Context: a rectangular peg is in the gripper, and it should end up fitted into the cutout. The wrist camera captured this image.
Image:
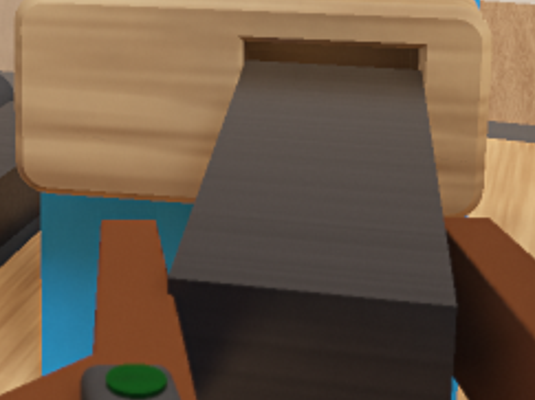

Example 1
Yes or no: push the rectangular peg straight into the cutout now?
No. Tilt the rectangular peg's back end 2 deg right, pivoting on its leading end. Then guide it straight in.

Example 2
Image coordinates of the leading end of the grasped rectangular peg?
(329, 123)

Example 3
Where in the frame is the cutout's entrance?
(328, 106)

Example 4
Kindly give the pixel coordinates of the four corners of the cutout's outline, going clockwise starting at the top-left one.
(243, 42), (420, 50), (414, 170), (240, 159)

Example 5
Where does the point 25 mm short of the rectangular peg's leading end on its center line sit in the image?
(324, 183)

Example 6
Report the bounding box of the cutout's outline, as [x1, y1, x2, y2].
[240, 42, 420, 170]

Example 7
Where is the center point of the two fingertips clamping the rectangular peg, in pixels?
(294, 282)

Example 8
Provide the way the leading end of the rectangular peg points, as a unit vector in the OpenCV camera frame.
[0.24, -0.18, 0.95]

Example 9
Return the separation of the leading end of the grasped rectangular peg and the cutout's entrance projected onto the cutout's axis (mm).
8.8

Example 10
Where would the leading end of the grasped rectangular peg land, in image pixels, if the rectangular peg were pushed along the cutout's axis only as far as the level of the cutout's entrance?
(329, 105)

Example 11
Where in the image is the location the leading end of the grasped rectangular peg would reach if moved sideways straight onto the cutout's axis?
(329, 124)
